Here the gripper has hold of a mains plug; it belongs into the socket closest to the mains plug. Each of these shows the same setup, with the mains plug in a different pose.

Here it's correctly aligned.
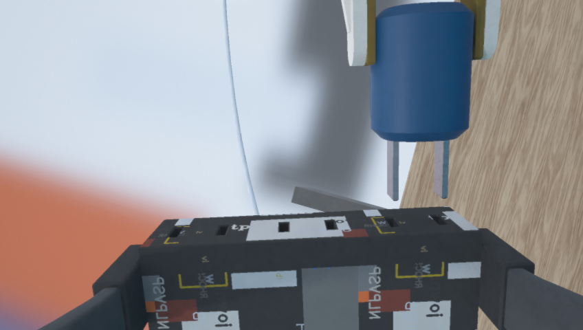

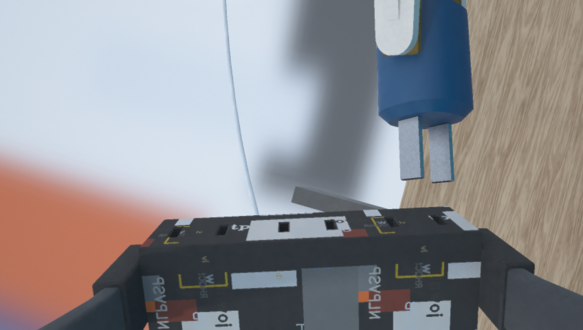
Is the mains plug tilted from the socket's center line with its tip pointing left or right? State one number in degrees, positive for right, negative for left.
3.5
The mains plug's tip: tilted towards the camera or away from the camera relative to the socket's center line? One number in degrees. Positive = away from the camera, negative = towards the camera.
-19.6
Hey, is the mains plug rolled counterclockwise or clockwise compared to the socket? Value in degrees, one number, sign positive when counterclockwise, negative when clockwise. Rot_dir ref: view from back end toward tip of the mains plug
34.8
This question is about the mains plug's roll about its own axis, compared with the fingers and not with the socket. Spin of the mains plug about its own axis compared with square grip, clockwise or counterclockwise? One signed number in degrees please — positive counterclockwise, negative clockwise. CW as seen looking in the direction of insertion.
-13.0
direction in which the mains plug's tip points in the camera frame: [0.00, 0.99, -0.14]

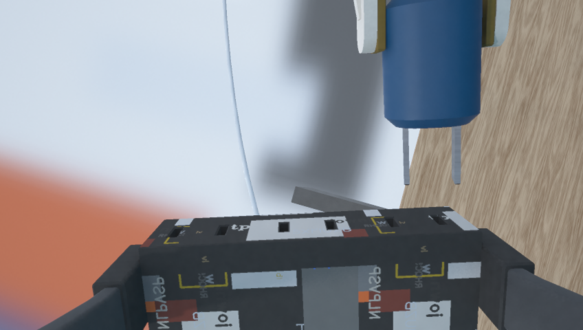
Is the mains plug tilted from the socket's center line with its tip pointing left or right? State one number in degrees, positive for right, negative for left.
1.9
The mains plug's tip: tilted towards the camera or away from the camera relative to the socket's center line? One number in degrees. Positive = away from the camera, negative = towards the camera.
2.2
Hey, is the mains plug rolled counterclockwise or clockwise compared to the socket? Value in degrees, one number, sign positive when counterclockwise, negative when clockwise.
-15.4
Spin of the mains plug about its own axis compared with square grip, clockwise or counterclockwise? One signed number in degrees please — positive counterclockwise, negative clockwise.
-15.3
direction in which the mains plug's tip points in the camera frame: [0.09, 0.97, 0.23]

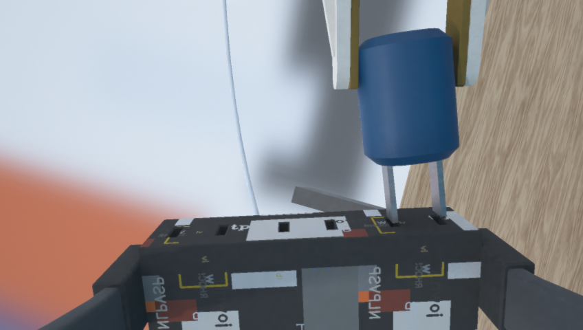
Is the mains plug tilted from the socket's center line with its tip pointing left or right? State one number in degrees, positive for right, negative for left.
5.8
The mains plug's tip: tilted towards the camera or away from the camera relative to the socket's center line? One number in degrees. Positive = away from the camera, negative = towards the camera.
-1.1
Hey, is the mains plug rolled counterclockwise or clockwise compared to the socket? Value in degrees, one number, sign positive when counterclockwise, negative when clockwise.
0.0
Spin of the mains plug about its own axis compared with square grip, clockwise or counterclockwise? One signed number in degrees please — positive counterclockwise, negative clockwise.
-0.2
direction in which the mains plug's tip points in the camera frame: [0.14, 0.98, 0.15]

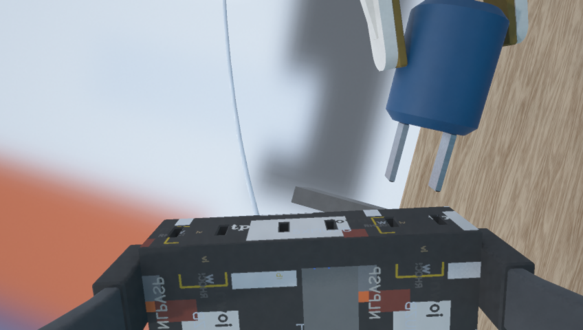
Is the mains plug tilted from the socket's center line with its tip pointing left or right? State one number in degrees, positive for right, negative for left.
-13.7
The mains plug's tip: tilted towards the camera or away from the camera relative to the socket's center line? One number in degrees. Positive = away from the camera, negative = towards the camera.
-4.8
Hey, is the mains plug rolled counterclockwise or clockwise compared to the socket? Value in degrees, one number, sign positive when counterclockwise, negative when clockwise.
-2.7
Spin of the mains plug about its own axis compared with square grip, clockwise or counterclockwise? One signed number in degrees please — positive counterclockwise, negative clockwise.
-9.6
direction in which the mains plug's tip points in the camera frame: [-0.21, 0.96, 0.19]

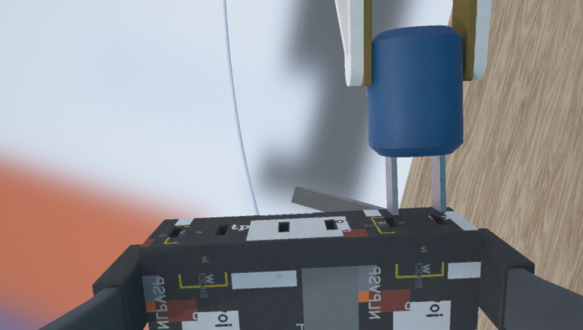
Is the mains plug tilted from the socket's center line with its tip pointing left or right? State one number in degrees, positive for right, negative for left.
2.2
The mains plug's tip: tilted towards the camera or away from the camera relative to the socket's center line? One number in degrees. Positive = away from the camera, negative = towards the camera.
-4.4
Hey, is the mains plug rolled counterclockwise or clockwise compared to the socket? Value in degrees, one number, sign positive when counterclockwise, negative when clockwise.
0.8
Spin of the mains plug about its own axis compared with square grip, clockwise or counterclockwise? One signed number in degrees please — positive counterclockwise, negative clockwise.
0.0
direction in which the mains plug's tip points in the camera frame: [0.06, 0.99, 0.12]
